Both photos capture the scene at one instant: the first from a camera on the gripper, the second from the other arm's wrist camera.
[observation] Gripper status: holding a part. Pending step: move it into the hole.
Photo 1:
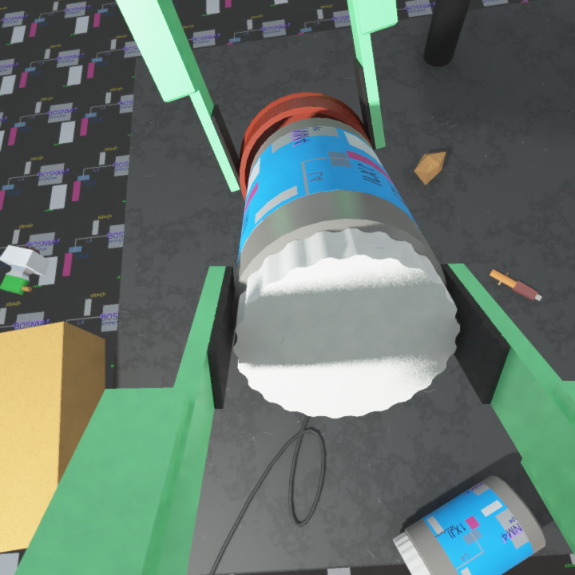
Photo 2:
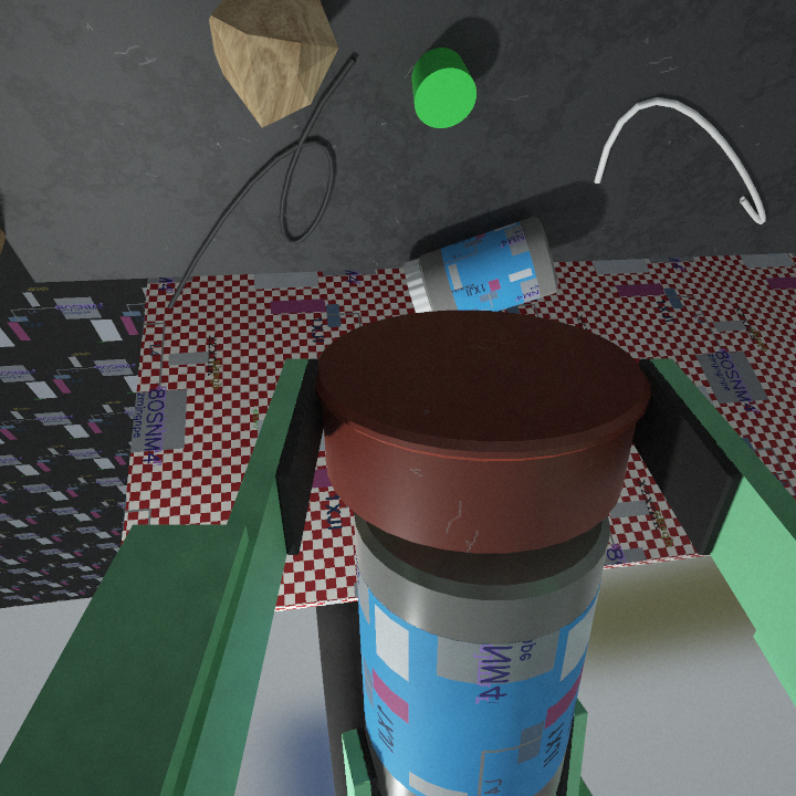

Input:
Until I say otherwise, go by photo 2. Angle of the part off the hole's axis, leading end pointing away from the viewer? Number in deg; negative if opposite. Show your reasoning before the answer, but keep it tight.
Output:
Leading end at [479, 498]
50 mm back along its center line: [469, 641]
If it were straight, that would be at [468, 641]
The difference has a component of 0.0 px away from the viewer
At about 2.93 px/mm, that's 0.0 / 2.93 = 0.0 mm
Its rear end leans asin(0.0 / 50) = 0° that way
Answer: 0
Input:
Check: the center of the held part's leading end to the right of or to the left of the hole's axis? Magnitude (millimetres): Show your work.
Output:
Leading end at [479, 498], hole at [470, 453]
Gap along the axis ≈ 11.8 mm
Pushed straight in, it lands at [481, 456]
Its miss has a component of 11.5 px to the right
Scale that way ≈ 4.31 px/mm
Offset = 11.5 / 4.31 = 2.7 mm
Answer: Right, 2.7 mm
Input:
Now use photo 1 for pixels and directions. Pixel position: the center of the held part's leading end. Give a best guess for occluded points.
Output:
[314, 184]
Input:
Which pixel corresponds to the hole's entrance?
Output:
[308, 179]
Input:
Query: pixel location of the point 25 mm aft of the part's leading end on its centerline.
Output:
[318, 208]
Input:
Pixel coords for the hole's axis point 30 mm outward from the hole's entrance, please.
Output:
[312, 206]
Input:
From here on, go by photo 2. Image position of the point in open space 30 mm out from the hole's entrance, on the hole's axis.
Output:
[464, 551]
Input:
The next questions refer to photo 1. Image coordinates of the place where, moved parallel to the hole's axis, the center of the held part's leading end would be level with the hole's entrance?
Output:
[312, 175]
